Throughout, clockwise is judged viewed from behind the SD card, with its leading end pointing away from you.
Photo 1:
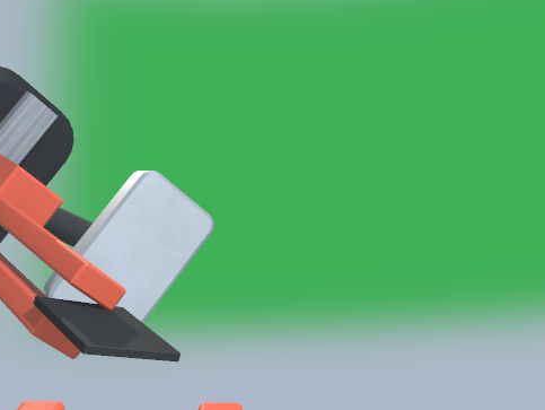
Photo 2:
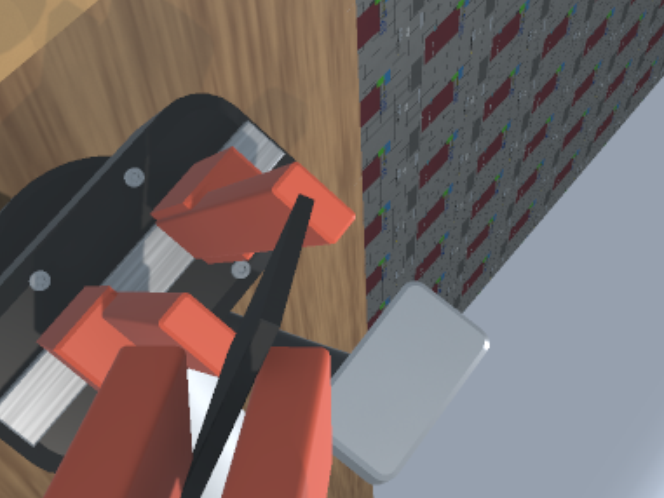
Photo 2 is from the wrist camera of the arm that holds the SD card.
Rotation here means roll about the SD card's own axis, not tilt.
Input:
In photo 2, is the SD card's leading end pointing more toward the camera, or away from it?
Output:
away

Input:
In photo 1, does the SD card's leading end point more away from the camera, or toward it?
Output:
toward

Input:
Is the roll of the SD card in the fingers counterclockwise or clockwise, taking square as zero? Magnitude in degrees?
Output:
clockwise, 24°

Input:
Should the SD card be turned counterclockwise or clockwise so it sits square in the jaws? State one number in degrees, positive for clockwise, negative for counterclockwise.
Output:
-24
